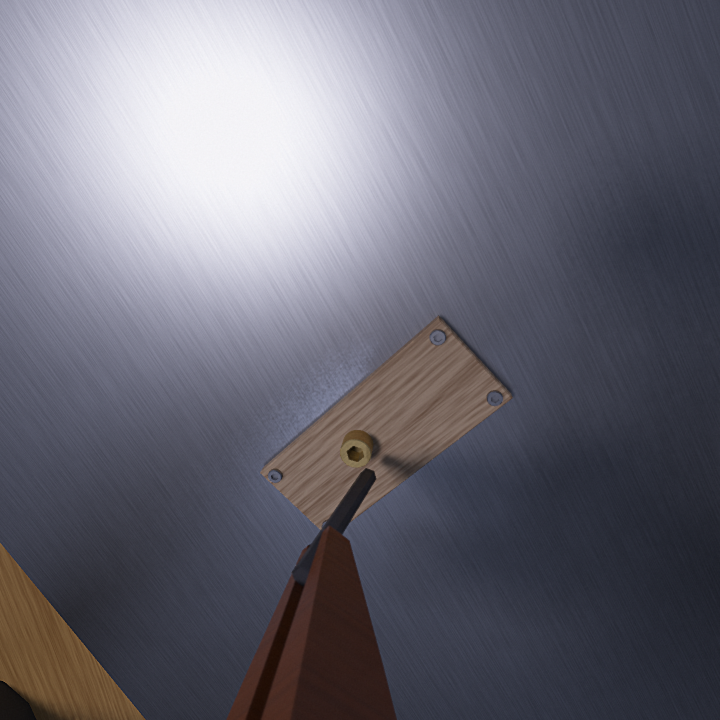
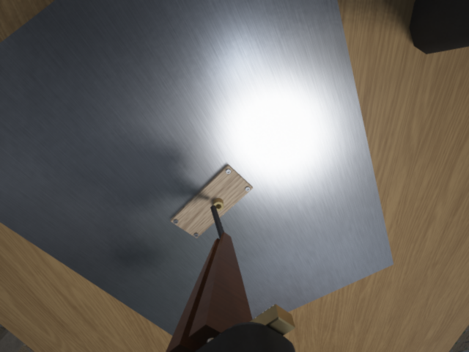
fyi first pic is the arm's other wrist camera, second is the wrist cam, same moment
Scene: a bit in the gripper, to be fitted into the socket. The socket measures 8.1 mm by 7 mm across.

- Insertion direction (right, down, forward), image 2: [-0.12, -0.40, 0.91]
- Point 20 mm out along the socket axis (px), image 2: (219, 215)
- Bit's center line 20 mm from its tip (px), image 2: (216, 218)
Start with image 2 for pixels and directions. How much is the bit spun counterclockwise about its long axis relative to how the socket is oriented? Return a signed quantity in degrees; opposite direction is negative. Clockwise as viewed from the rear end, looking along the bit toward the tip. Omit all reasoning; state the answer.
4
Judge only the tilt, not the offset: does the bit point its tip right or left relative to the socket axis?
Left
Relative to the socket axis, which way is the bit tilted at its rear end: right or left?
Right
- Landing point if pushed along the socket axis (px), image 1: (370, 465)
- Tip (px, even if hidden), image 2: (213, 207)
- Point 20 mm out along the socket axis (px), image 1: (349, 478)
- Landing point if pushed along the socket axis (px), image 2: (213, 203)
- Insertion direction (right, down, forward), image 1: [0.12, -0.31, 0.94]
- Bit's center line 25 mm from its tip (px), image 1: (350, 503)
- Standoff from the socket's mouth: 8.5 mm
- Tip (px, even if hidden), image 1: (368, 475)
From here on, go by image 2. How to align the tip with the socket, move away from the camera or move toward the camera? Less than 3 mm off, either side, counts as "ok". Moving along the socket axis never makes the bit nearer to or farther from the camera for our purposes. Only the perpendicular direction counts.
Away
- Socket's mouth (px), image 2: (218, 206)
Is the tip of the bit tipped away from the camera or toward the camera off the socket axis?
Toward
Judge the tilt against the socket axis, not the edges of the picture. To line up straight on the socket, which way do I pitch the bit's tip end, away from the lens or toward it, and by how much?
Away from the lens, 4°
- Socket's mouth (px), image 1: (355, 454)
